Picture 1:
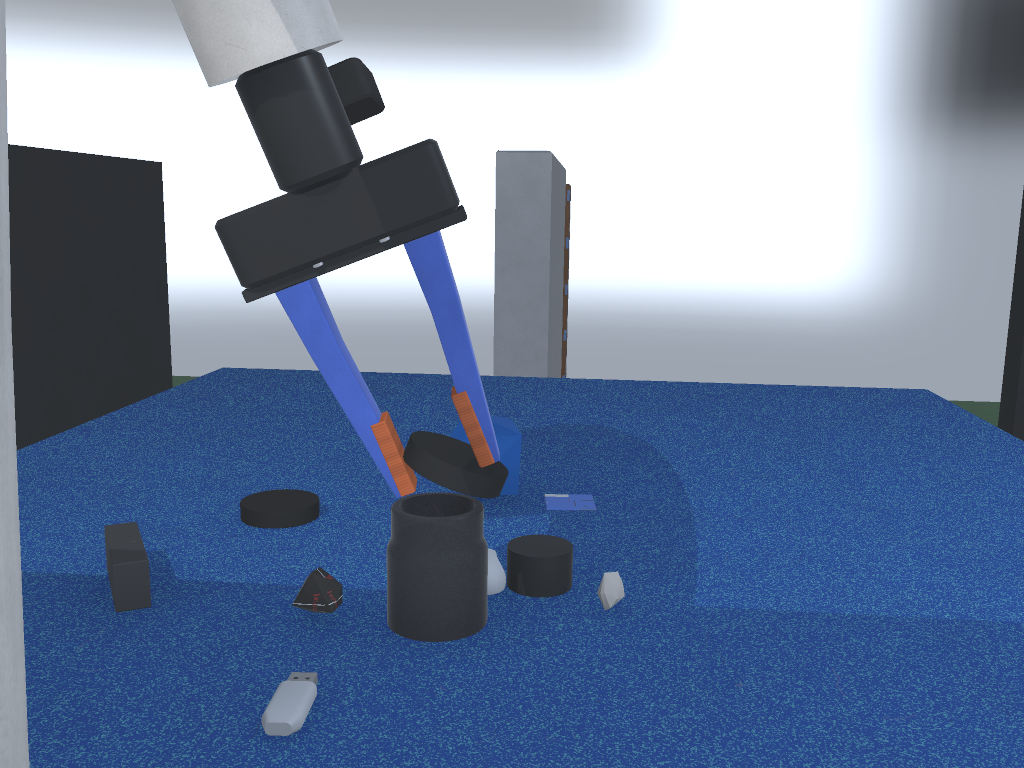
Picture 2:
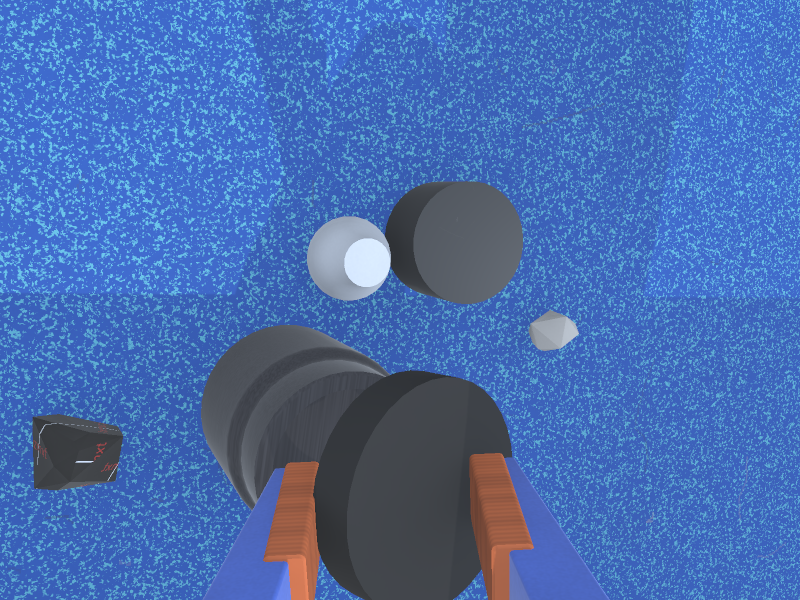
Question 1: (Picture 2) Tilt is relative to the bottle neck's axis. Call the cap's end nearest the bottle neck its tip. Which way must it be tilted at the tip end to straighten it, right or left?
right

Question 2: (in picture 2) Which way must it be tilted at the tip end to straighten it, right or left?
right

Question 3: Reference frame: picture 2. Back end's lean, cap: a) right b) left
a

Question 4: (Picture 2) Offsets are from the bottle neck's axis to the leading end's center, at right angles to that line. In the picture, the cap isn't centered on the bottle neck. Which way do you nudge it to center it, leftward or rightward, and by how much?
Leftward, 7 mm
